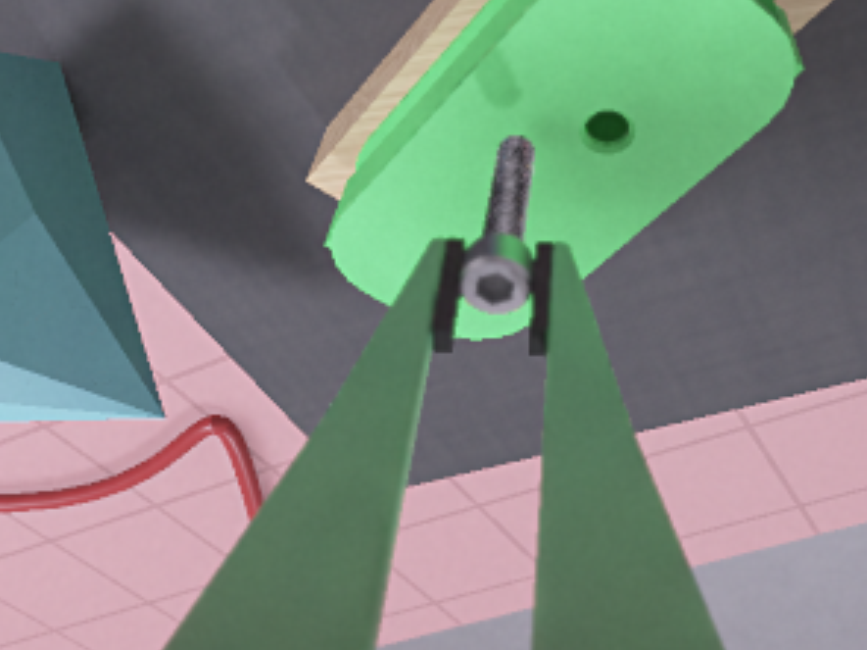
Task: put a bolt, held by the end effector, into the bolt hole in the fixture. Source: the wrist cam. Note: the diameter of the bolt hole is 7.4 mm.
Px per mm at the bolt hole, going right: 6.1
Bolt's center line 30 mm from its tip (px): x=498, y=264
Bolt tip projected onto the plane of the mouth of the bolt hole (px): x=519, y=127
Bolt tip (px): x=516, y=150
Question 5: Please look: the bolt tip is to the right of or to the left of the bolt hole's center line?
Left
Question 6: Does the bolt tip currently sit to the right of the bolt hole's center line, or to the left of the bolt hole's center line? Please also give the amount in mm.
Left, 14 mm
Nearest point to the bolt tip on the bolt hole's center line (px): x=607, y=154
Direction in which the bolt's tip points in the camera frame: [0.00, -0.51, 0.86]
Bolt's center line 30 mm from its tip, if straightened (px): x=500, y=286
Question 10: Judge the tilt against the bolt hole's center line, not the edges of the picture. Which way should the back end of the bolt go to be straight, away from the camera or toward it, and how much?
Away from the camera, 7 degrees.
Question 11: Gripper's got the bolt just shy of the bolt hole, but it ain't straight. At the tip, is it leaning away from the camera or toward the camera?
Away
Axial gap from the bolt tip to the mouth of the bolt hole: 6 mm
